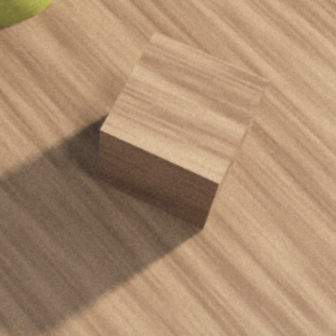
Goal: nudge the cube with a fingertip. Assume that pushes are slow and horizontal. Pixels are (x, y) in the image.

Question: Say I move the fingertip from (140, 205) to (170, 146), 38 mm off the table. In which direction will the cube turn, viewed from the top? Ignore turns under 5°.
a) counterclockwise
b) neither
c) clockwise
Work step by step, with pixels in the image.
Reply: In the image, it goes mostly up.
The center of mass is at (179, 133). Projected to the push's height, it's at (182, 121).
The push's line passes through the center of mass.
Pushing up, through the center of mass, slides it with almost no turn.
Answer: b
